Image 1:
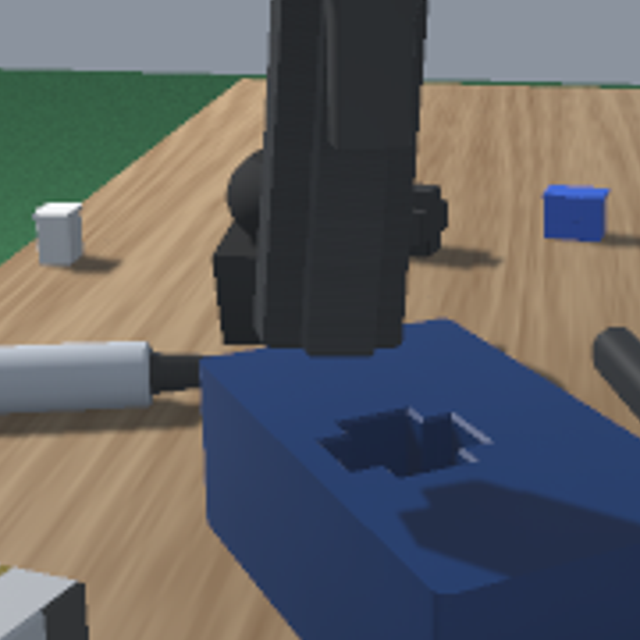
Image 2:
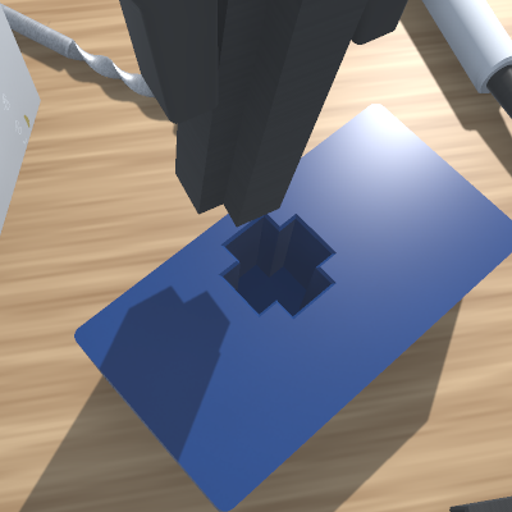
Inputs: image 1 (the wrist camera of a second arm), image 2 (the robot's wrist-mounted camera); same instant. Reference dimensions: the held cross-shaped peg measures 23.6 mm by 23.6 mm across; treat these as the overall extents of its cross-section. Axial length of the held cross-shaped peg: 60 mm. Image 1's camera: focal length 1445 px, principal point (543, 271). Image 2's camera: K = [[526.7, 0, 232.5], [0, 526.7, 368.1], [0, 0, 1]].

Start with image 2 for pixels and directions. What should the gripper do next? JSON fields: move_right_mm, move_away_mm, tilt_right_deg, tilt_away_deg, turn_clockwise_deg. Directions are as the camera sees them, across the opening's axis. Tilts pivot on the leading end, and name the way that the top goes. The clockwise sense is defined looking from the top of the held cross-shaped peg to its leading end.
{"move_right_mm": 14.0, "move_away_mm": -8.0, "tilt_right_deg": -6, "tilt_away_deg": 2, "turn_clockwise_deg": -13}
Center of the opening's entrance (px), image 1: (404, 440)
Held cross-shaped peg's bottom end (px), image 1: (327, 340)
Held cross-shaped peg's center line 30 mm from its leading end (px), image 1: (338, 166)
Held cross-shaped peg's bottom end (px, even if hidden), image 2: (232, 176)
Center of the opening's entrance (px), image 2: (278, 263)
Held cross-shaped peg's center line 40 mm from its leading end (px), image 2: (266, 28)
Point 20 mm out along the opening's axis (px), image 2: (288, 223)
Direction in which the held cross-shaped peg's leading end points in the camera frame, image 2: [-0.13, 0.22, 0.97]
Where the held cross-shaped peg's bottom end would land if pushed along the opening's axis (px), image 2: (229, 230)
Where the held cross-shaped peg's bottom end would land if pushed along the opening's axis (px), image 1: (330, 464)
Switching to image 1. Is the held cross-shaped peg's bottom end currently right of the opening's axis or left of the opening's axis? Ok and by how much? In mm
Left, 13.2 mm
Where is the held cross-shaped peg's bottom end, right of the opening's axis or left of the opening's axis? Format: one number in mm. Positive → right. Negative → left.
-13.2
